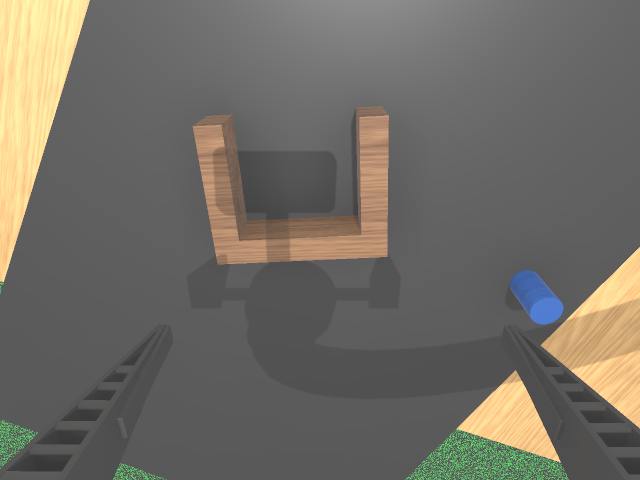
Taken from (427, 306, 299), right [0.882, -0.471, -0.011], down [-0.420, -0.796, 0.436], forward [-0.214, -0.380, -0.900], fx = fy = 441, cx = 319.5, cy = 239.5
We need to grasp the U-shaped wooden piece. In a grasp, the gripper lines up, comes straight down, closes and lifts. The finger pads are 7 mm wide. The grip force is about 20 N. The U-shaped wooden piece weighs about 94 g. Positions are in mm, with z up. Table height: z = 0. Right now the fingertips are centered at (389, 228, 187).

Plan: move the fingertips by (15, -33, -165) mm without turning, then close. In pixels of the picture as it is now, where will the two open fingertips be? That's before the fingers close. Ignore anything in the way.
(295, 205) and (449, 205)

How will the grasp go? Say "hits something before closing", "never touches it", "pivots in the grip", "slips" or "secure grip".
secure grip
